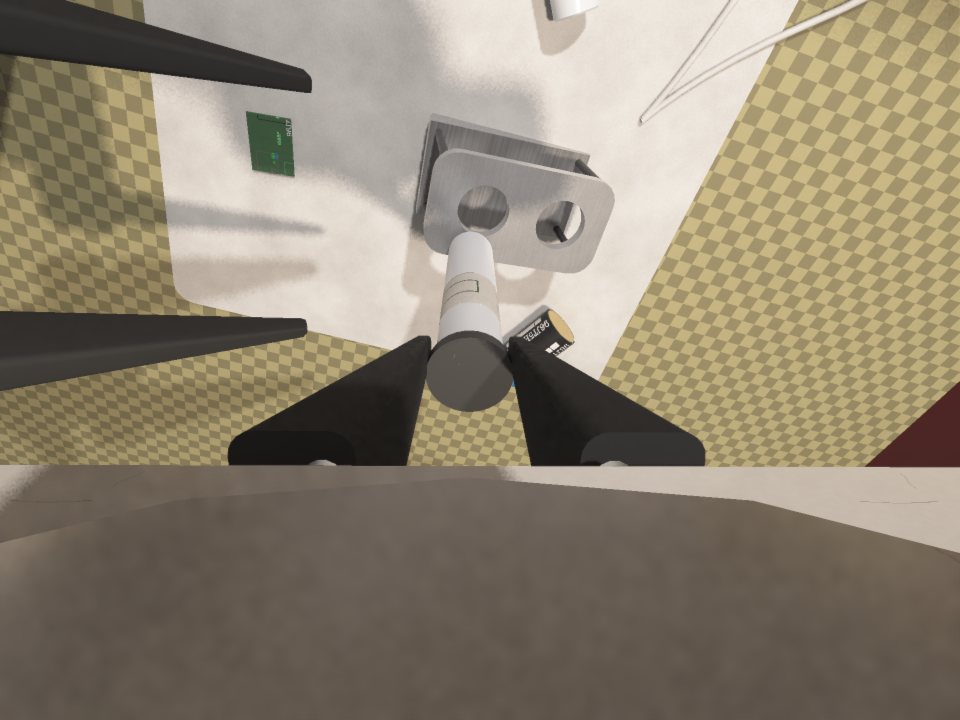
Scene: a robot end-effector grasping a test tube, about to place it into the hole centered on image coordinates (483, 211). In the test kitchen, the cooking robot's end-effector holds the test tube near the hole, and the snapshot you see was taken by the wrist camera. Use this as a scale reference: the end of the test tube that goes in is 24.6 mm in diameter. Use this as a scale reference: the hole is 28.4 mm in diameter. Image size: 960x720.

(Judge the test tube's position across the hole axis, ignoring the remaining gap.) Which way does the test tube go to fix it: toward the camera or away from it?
Toward the camera, 18.9 mm.

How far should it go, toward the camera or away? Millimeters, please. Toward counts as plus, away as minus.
+18.9 mm

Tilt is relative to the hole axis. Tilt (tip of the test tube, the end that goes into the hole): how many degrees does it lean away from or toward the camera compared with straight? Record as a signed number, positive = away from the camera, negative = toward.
9°

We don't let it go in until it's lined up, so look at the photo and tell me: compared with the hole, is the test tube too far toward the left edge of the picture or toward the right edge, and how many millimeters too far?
Toward the left edge, 13.6 mm

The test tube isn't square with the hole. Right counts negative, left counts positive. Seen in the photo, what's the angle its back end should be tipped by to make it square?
-4°

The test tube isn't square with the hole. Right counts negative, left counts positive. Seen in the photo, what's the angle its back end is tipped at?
4°

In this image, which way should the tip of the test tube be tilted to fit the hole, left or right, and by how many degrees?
Left, 4 degrees
